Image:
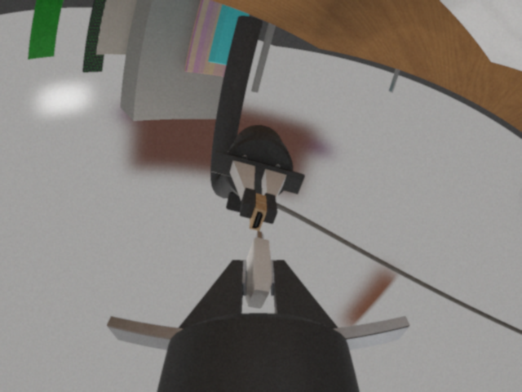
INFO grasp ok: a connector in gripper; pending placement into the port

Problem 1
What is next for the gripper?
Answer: It's lined up and straight, so push it straight in.
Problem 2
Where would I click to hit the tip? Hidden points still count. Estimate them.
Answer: (257, 240)
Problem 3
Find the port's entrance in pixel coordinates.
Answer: (257, 220)
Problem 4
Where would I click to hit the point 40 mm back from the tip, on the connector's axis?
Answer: (258, 292)
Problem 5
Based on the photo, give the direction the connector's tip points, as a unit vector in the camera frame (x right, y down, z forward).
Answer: [0.00, -0.47, 0.88]
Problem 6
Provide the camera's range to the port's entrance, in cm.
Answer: 15.9 cm
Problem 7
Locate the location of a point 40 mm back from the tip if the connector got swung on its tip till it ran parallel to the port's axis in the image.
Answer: (257, 292)
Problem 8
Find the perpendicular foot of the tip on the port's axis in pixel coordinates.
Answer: (257, 240)
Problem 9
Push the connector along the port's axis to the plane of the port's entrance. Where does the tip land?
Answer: (257, 220)
